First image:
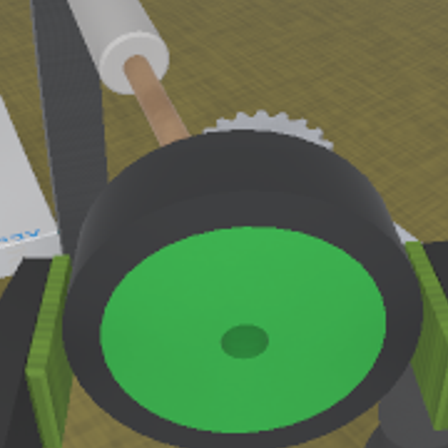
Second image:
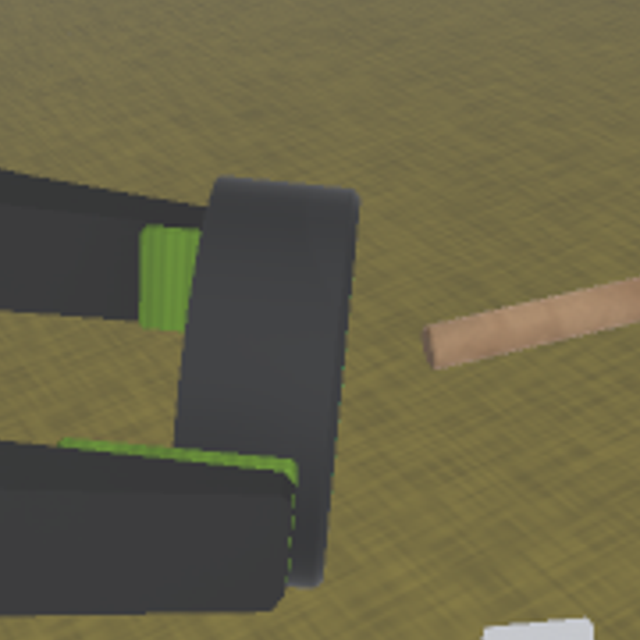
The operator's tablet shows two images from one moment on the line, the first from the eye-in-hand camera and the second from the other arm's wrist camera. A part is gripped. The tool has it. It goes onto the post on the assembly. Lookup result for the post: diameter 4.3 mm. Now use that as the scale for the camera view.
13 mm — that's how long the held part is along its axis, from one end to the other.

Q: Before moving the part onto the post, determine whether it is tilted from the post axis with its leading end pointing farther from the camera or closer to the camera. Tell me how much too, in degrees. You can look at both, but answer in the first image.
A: Farther, 16°
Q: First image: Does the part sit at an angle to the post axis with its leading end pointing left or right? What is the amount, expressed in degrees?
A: Right, 13°
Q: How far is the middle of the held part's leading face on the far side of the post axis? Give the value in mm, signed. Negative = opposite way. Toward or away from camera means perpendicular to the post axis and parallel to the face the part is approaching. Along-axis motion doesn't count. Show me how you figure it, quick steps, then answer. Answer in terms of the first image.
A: The first image: leading end at [237, 267], post at [212, 208]
The second image: leading end at [342, 386], post at [427, 348]
Let g be the gap along the axis, d the offset away from the first image's camera, and s the offset to the right in the first image
s ≈ -0.8 mm
In the first image it looks 7.6 mm out along the axis: 0.73 g + 0.69 d = 7.6
In the second image it looks 1.6 mm across the axis (down is positive): 0.98 d + 0.21 s = 1.6
Solving: g = 8.7 mm, d = 1.8 mm
Answer: 1.8
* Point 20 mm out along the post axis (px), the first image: [277, 324]
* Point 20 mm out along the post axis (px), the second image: [223, 396]
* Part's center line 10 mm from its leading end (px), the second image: [237, 376]
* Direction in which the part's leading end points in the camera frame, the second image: [1.00, 0.10, 0.02]
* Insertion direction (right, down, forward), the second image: [0.95, -0.20, 0.22]
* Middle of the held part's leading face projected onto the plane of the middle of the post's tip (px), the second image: [429, 365]
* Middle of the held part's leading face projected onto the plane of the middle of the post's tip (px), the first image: [211, 220]
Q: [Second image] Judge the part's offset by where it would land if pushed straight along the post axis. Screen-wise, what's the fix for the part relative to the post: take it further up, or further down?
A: Take it further up on the screen.
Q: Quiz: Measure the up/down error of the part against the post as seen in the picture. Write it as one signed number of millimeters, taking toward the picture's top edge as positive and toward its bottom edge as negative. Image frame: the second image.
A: -1.6 mm
